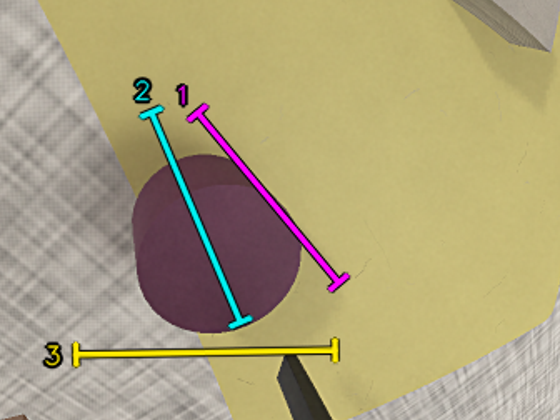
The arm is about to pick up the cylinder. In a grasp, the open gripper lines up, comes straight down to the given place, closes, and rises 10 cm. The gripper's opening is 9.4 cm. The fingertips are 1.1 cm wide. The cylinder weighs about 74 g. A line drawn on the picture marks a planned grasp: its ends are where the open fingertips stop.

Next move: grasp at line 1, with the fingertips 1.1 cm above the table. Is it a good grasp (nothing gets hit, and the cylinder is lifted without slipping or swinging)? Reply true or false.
false
